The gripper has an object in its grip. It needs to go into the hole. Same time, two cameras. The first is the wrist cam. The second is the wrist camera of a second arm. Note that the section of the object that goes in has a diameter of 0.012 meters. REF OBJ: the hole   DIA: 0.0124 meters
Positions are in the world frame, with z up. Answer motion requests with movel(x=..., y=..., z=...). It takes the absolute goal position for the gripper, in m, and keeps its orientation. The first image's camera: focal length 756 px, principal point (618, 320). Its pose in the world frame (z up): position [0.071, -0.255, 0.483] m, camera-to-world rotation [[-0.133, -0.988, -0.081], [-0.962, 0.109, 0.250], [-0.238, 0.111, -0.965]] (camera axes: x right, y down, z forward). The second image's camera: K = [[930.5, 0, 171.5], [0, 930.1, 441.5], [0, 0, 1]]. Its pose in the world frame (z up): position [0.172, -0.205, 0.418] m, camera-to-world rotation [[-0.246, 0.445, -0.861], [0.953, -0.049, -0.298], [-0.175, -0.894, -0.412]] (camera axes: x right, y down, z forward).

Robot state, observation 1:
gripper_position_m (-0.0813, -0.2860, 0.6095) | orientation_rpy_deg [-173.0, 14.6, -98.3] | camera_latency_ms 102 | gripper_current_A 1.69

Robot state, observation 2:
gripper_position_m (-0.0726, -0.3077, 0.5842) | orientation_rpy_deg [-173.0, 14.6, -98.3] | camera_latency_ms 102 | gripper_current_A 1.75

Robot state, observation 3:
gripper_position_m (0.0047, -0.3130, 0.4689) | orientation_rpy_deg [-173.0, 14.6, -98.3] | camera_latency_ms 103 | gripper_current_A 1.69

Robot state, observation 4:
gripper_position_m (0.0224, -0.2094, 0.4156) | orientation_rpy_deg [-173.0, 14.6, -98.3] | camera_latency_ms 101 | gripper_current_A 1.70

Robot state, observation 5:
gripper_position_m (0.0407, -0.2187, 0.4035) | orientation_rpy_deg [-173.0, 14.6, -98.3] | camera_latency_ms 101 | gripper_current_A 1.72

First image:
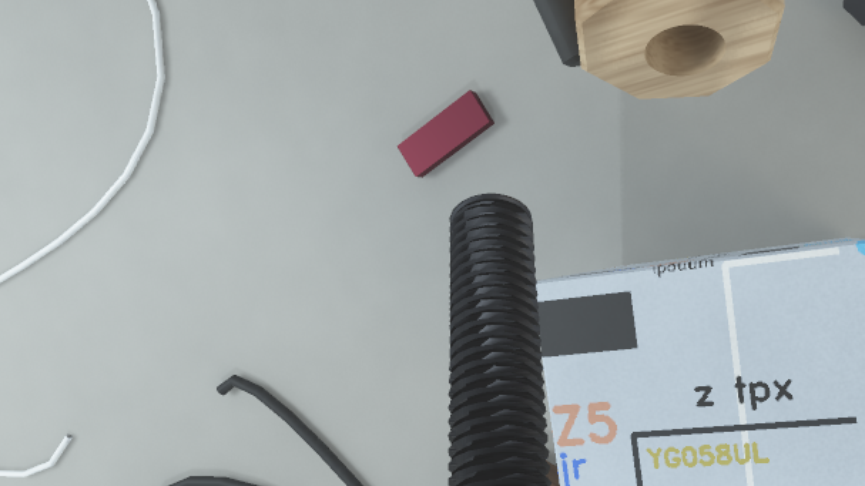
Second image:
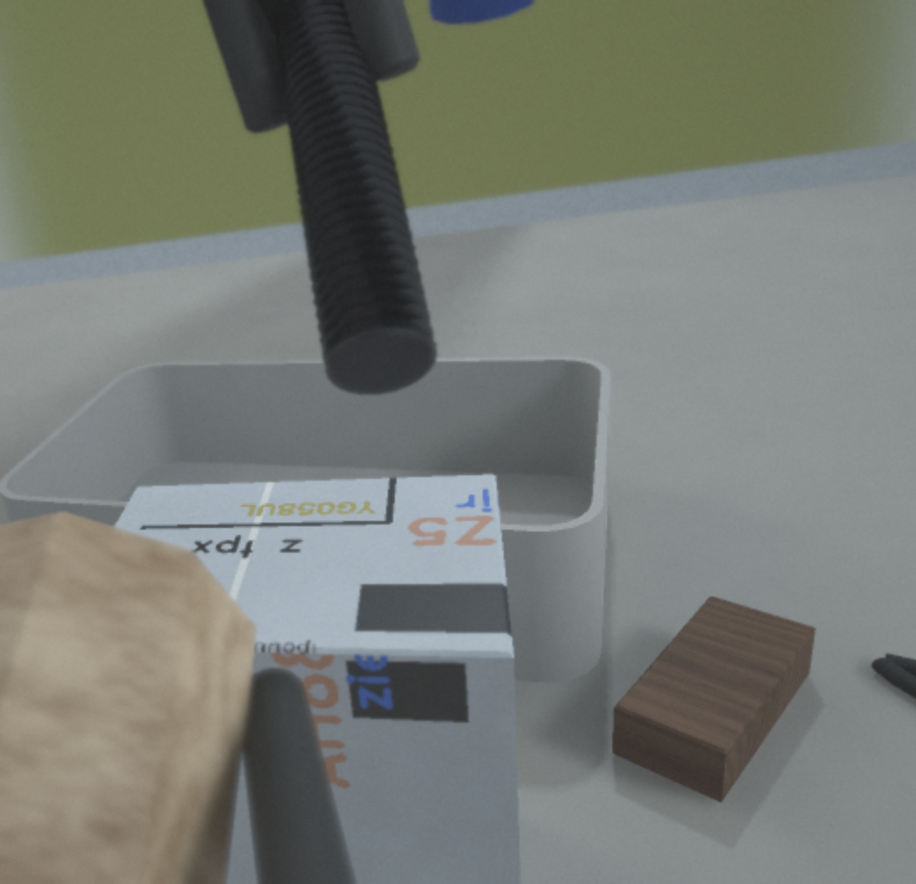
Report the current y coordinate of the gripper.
-0.2187 m
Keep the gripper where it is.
movel(x=0.0407, y=-0.2187, z=0.4035)
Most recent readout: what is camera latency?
101 ms
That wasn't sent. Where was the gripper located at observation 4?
(0.0224, -0.2094, 0.4156)
